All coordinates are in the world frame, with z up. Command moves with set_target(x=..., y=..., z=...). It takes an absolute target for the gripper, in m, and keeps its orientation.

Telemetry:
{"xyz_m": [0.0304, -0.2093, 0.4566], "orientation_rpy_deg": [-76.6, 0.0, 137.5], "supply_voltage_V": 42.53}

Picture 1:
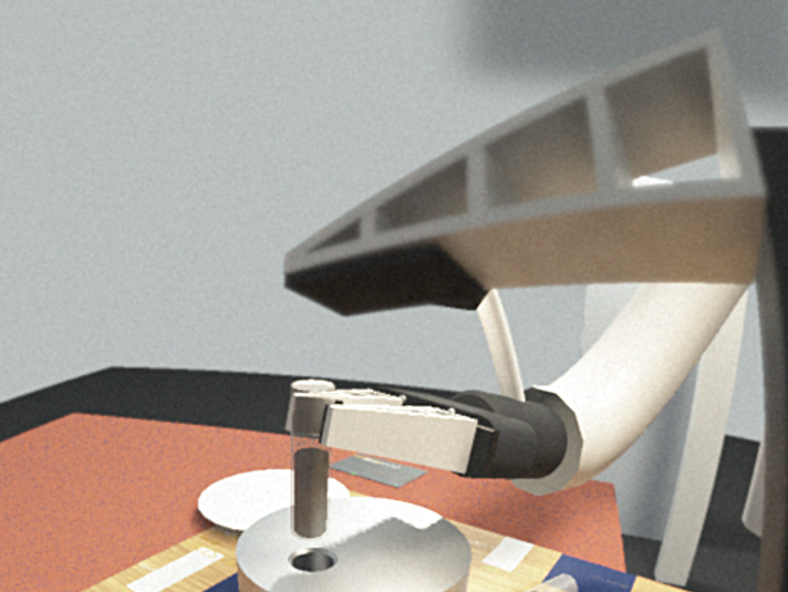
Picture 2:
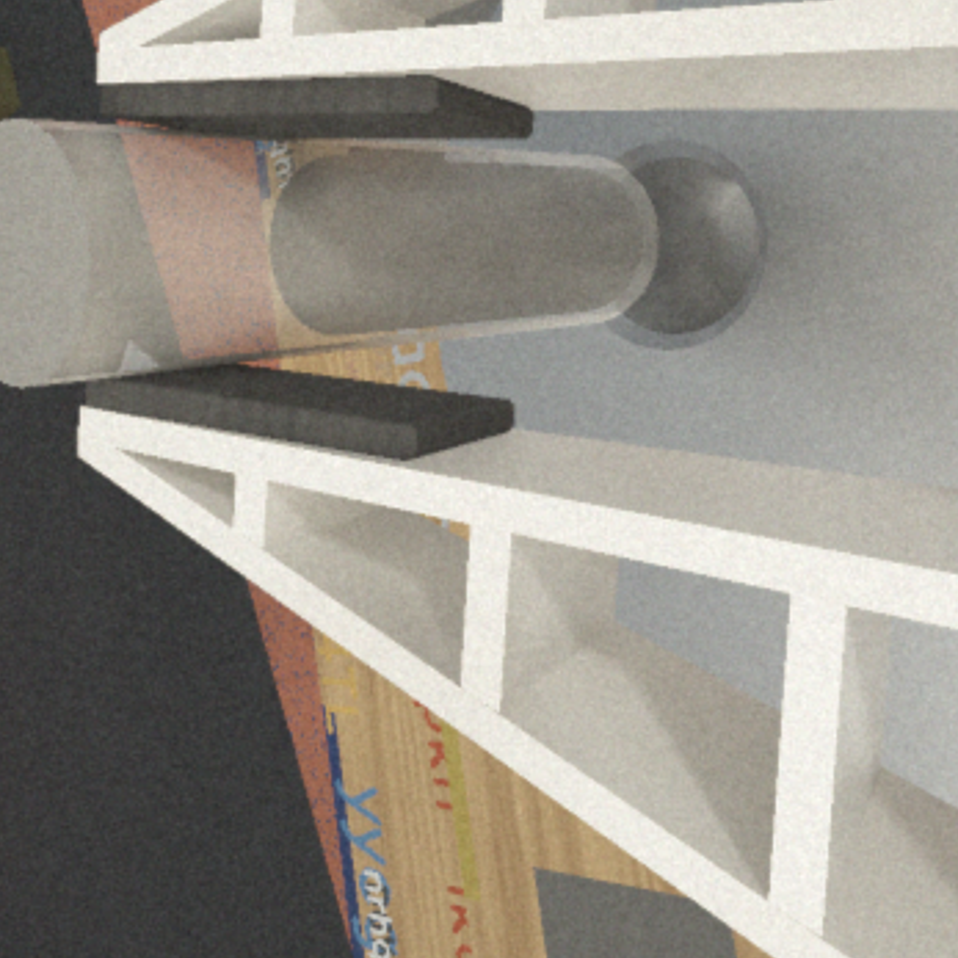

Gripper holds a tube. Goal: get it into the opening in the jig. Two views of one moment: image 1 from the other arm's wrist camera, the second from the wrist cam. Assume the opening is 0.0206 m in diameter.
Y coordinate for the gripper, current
-0.2093 m
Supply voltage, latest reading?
42.53 V
